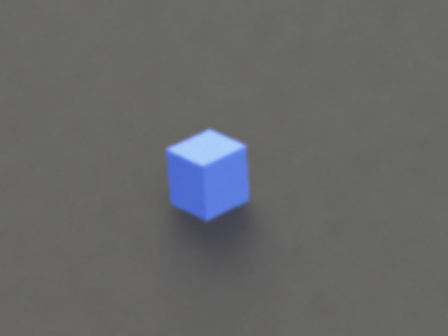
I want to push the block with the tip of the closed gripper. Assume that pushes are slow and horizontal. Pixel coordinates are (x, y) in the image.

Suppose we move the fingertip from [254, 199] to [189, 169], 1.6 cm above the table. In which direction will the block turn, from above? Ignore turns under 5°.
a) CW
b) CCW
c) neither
a
